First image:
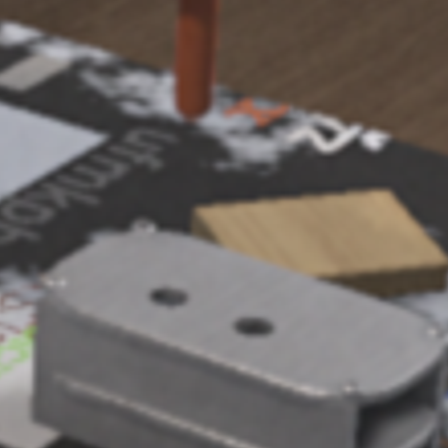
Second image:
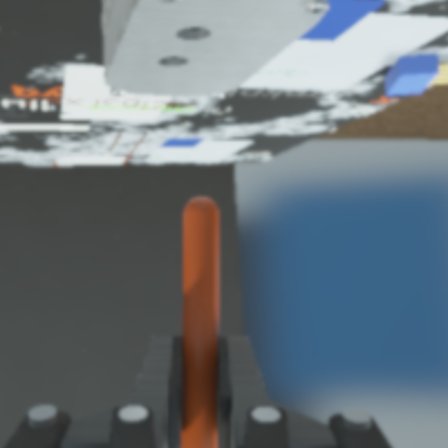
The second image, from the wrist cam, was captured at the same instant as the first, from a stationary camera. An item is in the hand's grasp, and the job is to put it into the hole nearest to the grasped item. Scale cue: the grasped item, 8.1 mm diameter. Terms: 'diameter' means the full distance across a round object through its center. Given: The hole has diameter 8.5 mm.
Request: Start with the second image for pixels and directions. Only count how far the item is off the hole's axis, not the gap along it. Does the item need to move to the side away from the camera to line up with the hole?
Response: No

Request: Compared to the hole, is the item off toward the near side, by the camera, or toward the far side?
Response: Toward the far side, 2.6 mm.

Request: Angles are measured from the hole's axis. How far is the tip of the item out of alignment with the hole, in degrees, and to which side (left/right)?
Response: 3 degrees, right

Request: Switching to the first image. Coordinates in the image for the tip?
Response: (192, 119)

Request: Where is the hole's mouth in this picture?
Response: (168, 297)

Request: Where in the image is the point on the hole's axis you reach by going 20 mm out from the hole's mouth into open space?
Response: (174, 205)

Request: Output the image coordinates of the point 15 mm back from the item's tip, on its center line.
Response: (195, 46)

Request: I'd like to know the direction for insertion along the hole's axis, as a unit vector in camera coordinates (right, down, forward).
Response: [-0.05, 0.80, 0.60]

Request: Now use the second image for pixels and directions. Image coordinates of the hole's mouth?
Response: (193, 33)

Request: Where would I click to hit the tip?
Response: (201, 197)

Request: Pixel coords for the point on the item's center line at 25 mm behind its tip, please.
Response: (200, 305)

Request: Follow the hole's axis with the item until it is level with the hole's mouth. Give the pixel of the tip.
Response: (194, 37)

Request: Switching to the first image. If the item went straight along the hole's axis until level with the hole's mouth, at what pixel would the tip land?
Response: (181, 299)
